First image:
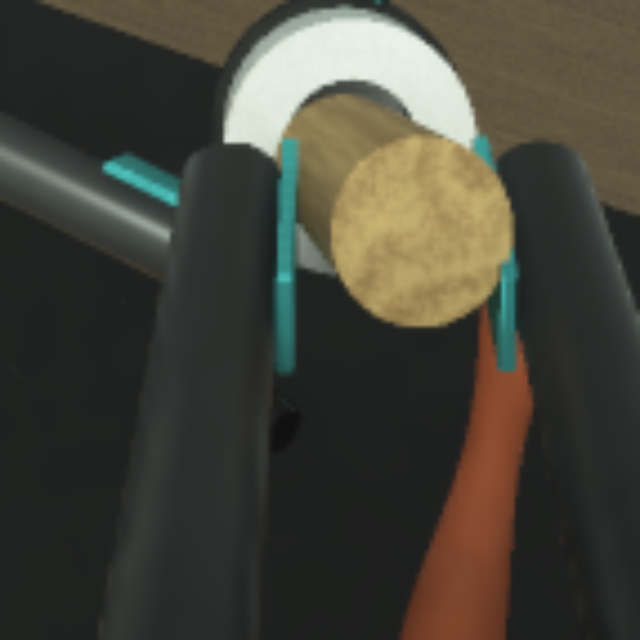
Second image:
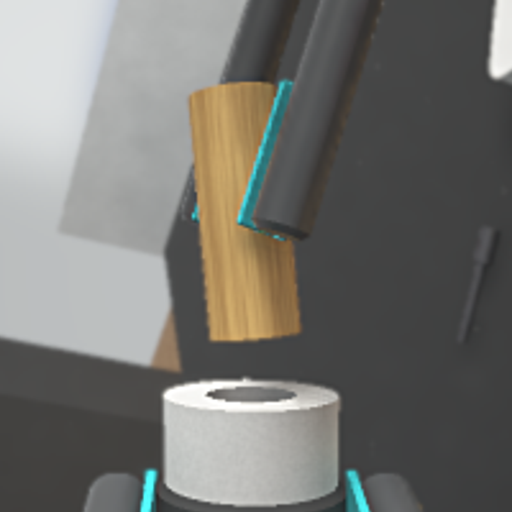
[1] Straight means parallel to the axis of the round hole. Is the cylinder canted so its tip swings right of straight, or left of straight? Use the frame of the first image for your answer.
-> Left
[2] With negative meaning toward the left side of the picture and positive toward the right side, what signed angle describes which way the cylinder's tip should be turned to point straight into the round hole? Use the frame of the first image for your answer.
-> +4.4°
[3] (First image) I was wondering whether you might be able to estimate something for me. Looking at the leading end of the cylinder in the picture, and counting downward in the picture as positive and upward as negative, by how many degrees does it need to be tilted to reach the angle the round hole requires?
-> -3.9°
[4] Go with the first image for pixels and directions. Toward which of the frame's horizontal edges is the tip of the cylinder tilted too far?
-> Toward the bottom edge
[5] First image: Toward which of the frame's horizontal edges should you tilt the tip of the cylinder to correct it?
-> Toward the top edge
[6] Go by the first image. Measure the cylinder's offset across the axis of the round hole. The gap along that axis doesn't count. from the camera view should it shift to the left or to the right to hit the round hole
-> to the right
